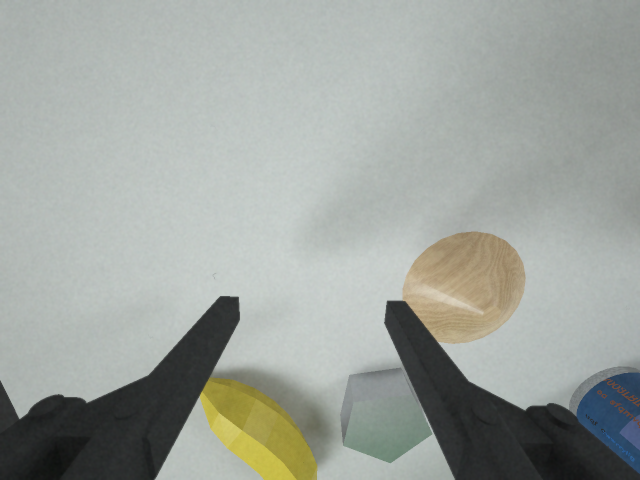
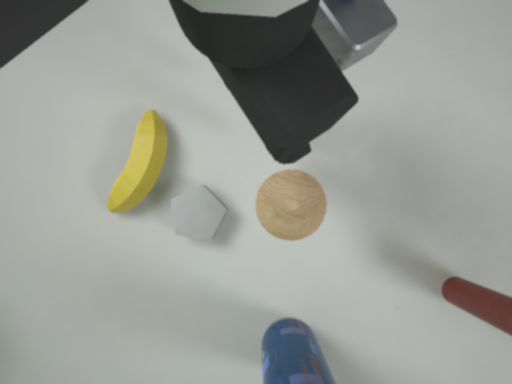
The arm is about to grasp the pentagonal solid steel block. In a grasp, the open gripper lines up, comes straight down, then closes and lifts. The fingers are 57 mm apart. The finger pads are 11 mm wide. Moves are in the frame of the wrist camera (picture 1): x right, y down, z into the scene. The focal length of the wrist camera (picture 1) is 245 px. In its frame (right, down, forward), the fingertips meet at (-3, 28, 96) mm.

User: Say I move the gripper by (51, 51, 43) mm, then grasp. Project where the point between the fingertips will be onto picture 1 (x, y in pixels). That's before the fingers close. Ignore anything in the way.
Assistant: (405, 378)

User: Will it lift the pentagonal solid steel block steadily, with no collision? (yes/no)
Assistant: no

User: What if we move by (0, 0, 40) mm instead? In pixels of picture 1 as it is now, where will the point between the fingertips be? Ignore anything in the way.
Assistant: (315, 289)

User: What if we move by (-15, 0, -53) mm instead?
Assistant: (216, 398)

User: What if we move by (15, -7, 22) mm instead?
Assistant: (345, 283)

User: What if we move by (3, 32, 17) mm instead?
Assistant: (320, 369)
